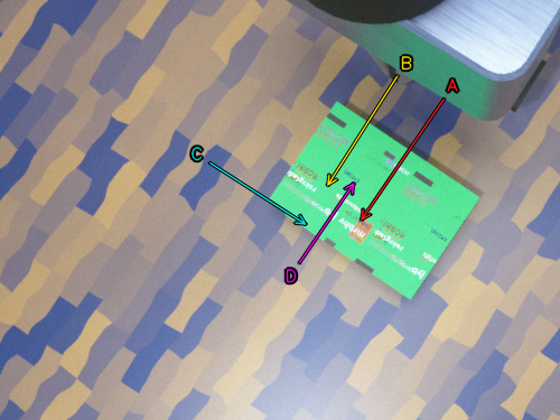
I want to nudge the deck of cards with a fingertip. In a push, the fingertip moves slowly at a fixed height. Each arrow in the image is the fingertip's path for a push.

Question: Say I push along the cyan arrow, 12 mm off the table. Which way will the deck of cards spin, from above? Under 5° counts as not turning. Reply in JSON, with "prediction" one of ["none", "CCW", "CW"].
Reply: {"prediction": "CCW"}

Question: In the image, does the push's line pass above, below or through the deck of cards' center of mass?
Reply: Below it

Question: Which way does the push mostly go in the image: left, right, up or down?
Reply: right
